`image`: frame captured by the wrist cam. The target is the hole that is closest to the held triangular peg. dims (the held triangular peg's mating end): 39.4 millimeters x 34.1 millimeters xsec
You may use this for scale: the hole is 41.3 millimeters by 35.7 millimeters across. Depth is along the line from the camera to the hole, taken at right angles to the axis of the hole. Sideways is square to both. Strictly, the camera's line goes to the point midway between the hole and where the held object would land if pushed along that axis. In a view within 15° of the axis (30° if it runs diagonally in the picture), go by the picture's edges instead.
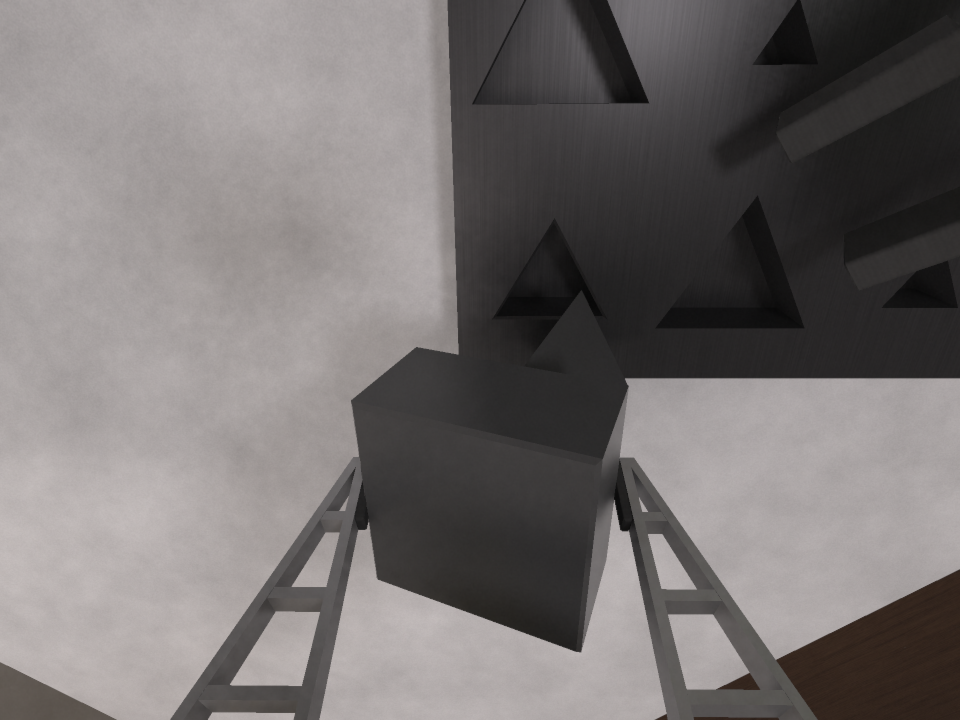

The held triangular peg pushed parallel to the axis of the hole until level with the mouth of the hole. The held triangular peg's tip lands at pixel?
(572, 331)
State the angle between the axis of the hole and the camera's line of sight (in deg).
19 deg
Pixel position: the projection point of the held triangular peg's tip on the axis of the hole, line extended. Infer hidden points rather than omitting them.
(555, 301)
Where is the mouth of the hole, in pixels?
(551, 287)
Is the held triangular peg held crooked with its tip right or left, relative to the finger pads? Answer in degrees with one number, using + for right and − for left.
+22
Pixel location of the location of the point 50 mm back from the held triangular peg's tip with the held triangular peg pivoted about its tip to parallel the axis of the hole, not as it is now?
(603, 422)
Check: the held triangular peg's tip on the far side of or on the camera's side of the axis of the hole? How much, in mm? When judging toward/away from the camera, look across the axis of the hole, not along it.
far side, 20.0 mm
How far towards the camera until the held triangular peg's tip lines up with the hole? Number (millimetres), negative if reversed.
+20.0
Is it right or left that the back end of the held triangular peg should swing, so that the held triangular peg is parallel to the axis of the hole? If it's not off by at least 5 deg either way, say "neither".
right
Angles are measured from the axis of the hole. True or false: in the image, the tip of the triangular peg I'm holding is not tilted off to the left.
True
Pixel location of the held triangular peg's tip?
(577, 348)
